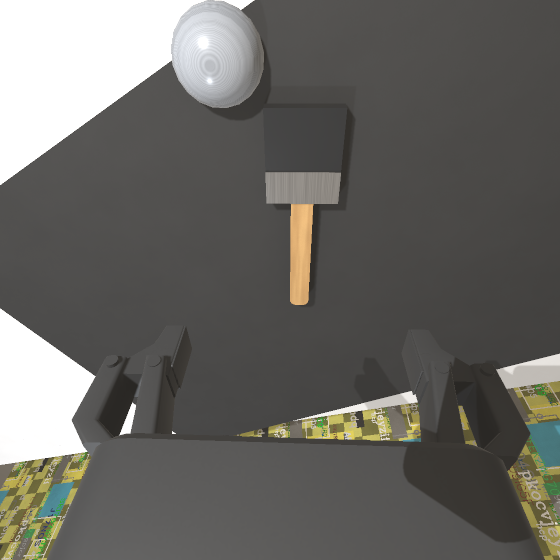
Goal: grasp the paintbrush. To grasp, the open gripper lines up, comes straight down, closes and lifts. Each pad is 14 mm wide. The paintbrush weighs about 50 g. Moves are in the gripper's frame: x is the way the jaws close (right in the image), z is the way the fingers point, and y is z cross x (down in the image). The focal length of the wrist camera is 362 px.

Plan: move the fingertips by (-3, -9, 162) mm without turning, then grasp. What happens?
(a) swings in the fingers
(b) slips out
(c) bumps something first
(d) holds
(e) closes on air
e
